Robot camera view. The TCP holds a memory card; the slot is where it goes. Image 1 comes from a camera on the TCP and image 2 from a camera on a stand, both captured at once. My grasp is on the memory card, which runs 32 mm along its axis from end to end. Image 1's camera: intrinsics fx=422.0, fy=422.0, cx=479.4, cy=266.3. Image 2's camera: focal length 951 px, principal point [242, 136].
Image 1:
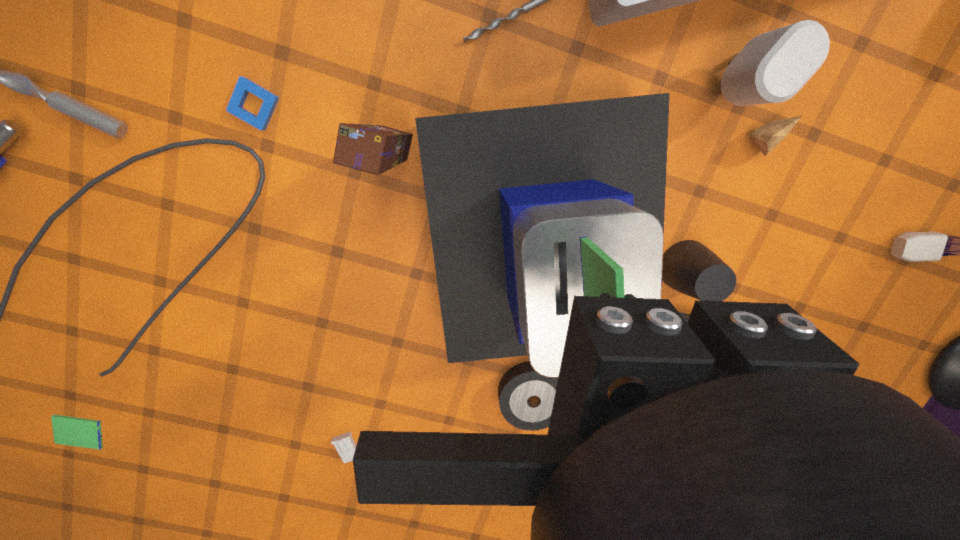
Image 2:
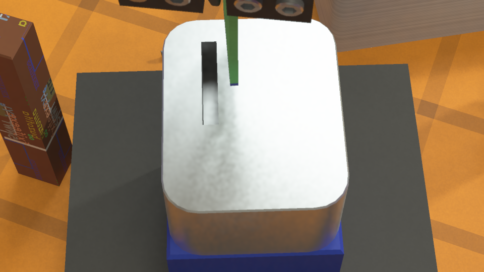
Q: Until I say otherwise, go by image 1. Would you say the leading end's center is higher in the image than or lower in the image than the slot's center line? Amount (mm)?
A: higher, 5.2 mm
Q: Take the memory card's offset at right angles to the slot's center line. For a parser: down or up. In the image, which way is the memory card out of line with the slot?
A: up
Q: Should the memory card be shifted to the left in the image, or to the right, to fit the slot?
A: It should be shifted to the left.
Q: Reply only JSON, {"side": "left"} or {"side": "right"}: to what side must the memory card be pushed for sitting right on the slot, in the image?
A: {"side": "left"}
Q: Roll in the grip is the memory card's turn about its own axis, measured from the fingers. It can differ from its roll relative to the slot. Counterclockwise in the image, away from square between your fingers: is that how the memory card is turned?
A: Yes
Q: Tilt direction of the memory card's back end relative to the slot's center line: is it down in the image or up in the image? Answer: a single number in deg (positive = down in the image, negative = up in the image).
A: 0.0
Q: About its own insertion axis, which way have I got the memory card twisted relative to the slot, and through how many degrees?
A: Counterclockwise, through 2.7 degrees.
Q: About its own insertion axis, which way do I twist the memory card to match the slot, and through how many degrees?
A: Clockwise, through 2.7 degrees.
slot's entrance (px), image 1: [561, 279]
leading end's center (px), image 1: [585, 273]
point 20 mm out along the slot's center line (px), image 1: [575, 302]
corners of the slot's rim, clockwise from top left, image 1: [553, 242], [566, 241], [568, 314], [556, 315]
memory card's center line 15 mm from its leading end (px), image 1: [599, 290]
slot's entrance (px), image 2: [209, 82]
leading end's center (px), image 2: [230, 47]
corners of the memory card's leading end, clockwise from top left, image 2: [223, 10], [231, 9], [238, 85], [230, 86]
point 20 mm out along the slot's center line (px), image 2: [207, 38]
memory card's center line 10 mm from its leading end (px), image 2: [230, 24]
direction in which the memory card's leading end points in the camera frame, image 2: [0.00, 0.49, 0.87]
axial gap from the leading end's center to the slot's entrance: 9.1 mm
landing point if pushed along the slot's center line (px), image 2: [231, 66]
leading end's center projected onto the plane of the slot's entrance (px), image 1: [577, 264]
